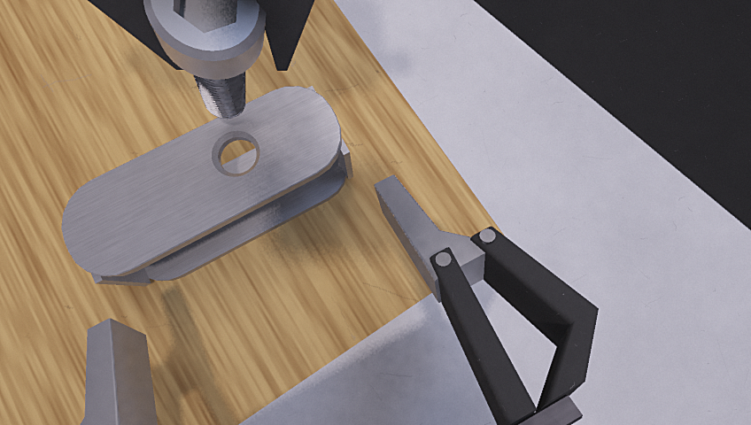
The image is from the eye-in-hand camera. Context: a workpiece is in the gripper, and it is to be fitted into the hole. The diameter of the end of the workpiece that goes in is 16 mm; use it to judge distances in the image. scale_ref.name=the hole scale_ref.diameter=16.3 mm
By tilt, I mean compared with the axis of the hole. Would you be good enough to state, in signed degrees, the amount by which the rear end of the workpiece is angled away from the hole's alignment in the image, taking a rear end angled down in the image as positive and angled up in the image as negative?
+10°
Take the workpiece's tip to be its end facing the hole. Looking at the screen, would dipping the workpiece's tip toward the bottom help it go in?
Yes
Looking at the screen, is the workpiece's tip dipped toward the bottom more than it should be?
No
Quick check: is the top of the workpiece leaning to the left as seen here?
No.
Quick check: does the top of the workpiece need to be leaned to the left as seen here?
Yes.
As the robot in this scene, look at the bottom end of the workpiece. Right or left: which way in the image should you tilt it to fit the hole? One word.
right
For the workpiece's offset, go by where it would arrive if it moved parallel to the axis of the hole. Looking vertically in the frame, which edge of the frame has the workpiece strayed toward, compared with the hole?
The top edge
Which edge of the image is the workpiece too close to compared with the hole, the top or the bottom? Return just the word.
top
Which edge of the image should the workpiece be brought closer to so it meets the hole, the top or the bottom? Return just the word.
bottom
